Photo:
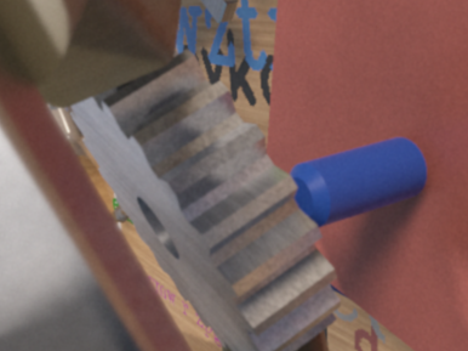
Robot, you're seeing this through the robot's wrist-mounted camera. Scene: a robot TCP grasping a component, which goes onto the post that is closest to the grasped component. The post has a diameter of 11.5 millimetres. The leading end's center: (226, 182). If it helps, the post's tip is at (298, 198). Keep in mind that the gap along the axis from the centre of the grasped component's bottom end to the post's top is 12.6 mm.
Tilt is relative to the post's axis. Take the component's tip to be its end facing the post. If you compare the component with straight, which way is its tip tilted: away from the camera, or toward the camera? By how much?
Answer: Toward the camera, 14.2 degrees
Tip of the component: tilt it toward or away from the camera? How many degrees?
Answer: Away, 14.2°
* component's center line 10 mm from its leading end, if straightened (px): (172, 197)
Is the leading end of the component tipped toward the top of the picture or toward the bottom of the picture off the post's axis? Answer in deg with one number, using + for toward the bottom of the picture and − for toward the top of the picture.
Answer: -17.6
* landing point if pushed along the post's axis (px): (288, 166)
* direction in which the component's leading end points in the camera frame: [0.81, -0.54, 0.21]
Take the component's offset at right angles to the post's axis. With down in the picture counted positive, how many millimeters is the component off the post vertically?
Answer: -5.8 mm
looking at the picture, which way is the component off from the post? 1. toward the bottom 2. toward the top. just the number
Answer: 2
